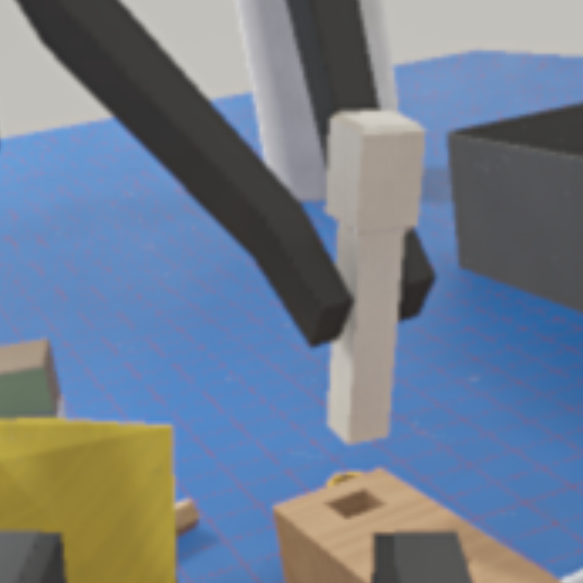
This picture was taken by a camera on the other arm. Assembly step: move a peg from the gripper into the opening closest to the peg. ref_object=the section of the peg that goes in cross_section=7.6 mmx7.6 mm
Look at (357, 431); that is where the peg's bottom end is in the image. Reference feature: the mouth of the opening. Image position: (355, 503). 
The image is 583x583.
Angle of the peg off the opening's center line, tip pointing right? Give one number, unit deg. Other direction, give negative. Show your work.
Tip at (357, 431)
50 mm back along its center line: (376, 137)
If it were straight, that would be at (317, 134)
The difference has a component of 57.1 px right
At about 6.57 px/mm, that's 57.1 / 6.57 = 8.7 mm
Its back end leans asin(8.7 / 50) = 10° that way, so its tip points left
Answer: -10
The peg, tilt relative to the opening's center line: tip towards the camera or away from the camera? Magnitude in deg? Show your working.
If it were straight, the peg would be seen about 67° from end-on
It's seen about 63° from end-on
Its back end leans 67 - 63 = 4° towards the camera, so its tip points away from the camera
Answer: Away, 4 deg
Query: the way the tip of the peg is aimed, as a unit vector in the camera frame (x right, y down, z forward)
[-0.05, 0.90, 0.42]
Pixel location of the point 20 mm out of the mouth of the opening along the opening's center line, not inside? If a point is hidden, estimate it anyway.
(341, 395)
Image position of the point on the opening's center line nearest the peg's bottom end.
(346, 437)
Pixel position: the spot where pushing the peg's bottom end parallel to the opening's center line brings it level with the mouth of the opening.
(366, 497)
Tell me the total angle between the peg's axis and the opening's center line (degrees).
11 deg
